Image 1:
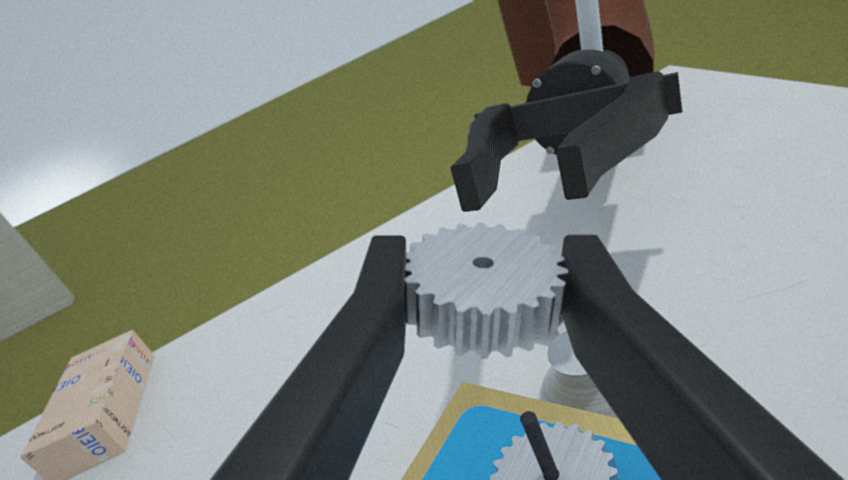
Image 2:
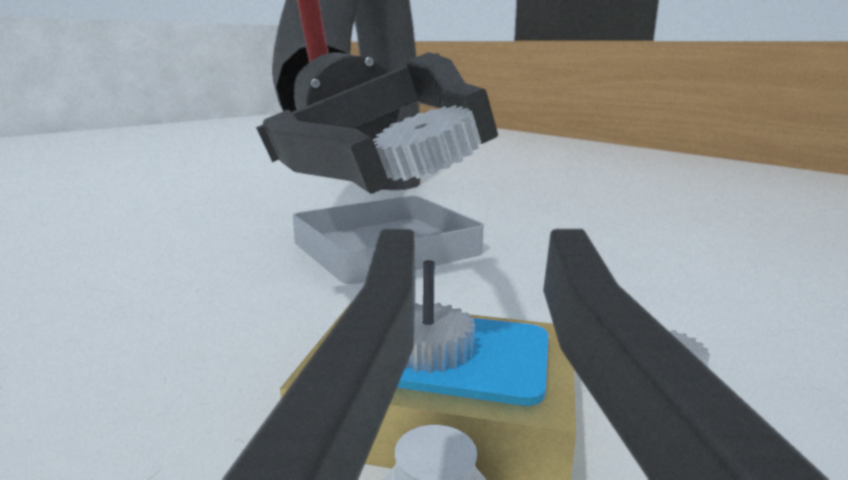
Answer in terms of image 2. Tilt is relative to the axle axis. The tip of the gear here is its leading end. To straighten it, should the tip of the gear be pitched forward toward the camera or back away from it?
The tip should be pitched forward toward the camera.

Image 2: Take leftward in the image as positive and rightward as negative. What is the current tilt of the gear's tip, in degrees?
-18°

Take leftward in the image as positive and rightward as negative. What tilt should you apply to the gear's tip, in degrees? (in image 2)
18°

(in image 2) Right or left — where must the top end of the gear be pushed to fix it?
It must be pushed to the right.
